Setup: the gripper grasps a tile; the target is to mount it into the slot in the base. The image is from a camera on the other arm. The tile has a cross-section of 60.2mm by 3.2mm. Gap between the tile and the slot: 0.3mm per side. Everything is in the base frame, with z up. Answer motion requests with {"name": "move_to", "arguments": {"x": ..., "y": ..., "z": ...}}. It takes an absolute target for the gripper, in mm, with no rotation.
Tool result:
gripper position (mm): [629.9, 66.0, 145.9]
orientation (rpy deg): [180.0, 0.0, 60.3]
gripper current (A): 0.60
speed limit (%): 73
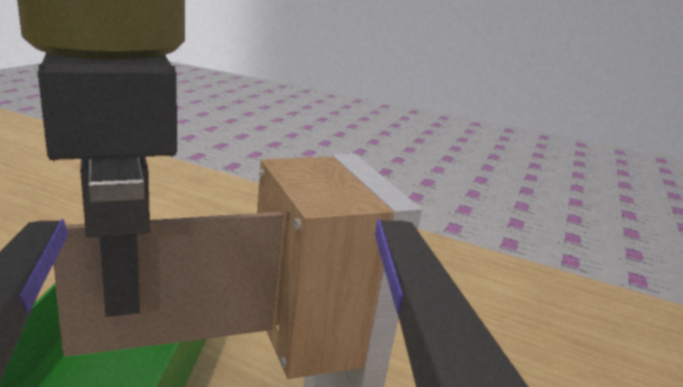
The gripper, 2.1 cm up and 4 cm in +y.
{"name": "move_to", "arguments": {"x": 629.9, "y": 106.0, "z": 166.9}}
